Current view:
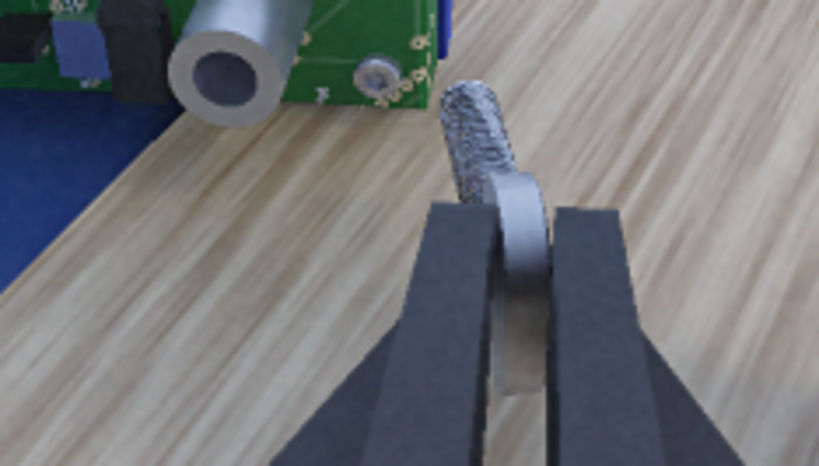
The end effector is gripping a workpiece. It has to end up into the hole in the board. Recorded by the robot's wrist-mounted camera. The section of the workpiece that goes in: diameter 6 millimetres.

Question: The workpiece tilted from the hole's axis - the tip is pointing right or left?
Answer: Left
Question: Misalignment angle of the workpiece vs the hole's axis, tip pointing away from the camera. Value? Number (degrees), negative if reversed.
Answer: 8
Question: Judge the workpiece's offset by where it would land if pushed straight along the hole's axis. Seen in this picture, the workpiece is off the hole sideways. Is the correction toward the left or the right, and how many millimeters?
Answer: Toward the left, 24 mm
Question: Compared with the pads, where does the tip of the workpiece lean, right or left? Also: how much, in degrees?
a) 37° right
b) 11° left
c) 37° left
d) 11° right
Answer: b
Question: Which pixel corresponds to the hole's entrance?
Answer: [225, 79]
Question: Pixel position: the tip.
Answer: [467, 104]
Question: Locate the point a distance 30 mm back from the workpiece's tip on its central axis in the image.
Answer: [516, 291]
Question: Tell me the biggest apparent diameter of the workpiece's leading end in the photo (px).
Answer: 58 px
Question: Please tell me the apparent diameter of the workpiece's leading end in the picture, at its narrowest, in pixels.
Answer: 49 px
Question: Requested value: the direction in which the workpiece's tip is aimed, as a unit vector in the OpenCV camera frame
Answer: [-0.19, -0.59, 0.78]
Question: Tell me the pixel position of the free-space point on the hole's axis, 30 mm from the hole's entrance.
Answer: [147, 281]
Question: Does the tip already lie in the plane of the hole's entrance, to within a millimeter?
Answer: Yes
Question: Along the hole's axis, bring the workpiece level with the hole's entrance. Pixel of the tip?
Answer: [468, 99]
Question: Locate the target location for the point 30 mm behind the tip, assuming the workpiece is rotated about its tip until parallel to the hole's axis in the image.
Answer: [433, 315]
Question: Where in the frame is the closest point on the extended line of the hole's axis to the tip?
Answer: [223, 83]
